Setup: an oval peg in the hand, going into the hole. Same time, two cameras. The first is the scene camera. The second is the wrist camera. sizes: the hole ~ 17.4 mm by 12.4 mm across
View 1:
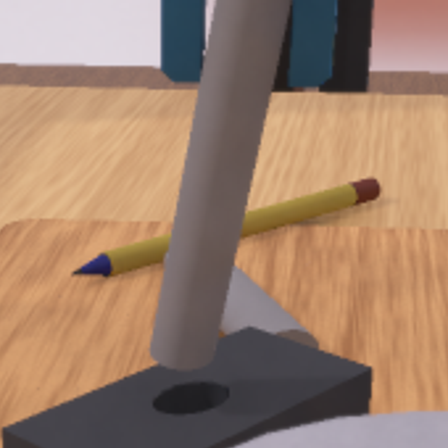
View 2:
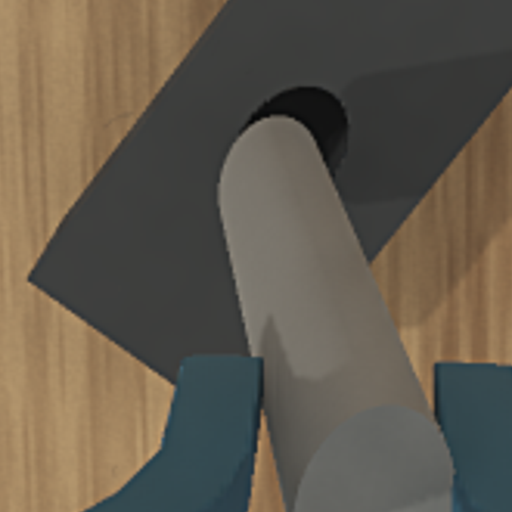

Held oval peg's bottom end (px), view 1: (182, 351)
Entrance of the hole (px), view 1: (191, 397)
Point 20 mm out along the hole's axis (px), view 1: (192, 300)
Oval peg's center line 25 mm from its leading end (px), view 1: (207, 227)
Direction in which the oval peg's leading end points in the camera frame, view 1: [-0.16, 0.84, 0.52]
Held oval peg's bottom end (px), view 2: (270, 184)
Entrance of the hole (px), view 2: (290, 148)
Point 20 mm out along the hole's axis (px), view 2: (278, 201)
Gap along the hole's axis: 10.1 mm
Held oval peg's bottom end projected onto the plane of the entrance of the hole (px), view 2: (276, 158)
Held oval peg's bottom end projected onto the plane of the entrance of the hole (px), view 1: (182, 399)
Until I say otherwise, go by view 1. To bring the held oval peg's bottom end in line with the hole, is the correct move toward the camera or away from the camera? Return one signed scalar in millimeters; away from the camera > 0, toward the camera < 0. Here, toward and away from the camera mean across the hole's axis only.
1.1
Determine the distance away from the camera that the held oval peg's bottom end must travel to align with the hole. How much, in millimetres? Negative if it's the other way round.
1.1
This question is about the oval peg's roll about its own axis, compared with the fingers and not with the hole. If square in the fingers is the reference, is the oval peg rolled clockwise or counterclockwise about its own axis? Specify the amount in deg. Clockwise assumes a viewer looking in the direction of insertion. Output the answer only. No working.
10° clockwise
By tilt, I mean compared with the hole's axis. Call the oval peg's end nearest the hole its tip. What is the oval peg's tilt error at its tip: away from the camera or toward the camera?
The tip is off by 2° away from the camera.
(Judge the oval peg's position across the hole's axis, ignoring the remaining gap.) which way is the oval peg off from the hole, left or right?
left
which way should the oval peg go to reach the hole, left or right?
right
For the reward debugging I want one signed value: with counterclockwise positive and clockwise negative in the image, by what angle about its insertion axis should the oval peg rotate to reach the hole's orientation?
-25°
